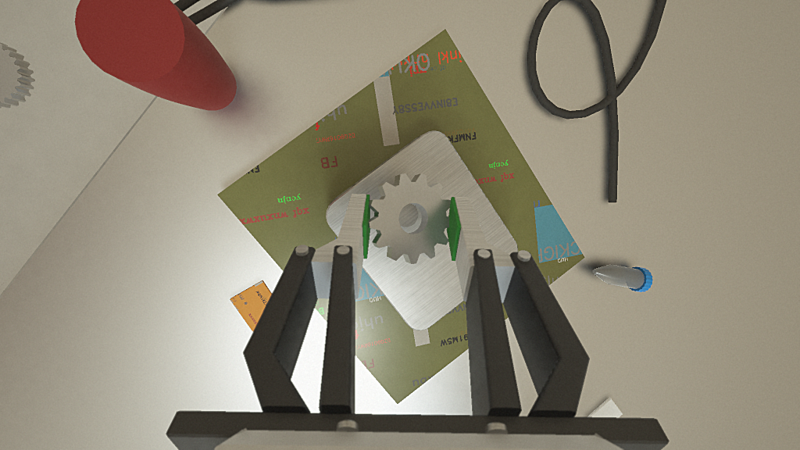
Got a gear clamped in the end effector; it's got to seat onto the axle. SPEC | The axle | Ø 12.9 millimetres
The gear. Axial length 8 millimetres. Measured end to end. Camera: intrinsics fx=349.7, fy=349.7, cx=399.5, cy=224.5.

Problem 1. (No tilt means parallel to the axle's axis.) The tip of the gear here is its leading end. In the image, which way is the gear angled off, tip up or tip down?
Tip down
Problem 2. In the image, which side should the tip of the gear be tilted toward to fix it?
Right
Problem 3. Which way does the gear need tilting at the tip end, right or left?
Right
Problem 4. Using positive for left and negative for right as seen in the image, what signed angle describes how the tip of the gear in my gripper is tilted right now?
9°
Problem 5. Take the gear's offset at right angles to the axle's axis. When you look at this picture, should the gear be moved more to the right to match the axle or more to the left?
right
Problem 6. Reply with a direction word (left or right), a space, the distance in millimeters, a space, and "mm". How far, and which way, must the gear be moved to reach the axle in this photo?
right 1.4 mm
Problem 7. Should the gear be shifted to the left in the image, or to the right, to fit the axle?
It should be shifted to the right.
